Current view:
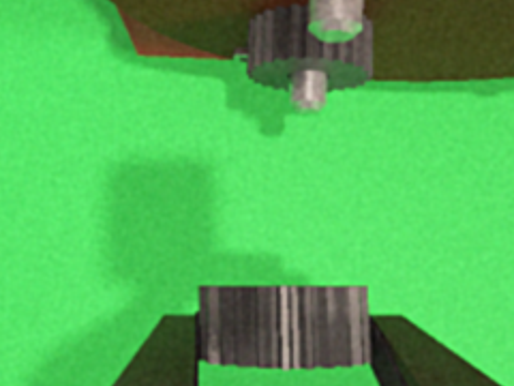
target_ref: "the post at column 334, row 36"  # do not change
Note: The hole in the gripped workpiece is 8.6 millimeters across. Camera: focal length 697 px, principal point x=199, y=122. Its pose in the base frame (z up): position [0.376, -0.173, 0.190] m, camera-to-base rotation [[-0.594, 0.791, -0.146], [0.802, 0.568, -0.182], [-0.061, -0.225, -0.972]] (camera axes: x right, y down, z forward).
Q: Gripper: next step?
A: Swing the gripped workpiece's tail end 4° left, pivoting on its leading end. Move the gripped workpiece 6.6 mm right and 14.4 mm toward the camera. Then slide it straight on.

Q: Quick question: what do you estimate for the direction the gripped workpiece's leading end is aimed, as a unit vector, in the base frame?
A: [-0.80, -0.59, 0.00]

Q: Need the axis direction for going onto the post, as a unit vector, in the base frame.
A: [-0.84, -0.54, 0.00]

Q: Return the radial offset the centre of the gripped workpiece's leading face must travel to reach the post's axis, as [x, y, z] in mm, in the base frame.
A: [-2.9, 4.5, 14.9]

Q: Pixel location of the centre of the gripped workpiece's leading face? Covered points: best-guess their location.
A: x=281, y=285

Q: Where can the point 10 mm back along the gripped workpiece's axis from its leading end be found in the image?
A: x=283, y=354

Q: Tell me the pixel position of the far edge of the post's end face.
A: x=334, y=42

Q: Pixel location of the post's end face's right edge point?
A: x=352, y=36

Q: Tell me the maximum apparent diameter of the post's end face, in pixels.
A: 35

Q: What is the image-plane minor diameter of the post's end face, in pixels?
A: 12

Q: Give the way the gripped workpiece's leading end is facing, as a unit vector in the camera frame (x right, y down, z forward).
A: [0.00, -0.97, 0.22]

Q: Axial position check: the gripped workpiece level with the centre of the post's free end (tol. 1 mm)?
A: no

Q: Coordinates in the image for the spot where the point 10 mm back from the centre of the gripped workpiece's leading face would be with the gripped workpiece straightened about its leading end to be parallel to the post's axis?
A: x=279, y=354

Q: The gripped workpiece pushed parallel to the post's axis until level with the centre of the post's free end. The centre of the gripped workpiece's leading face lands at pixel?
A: x=290, y=66
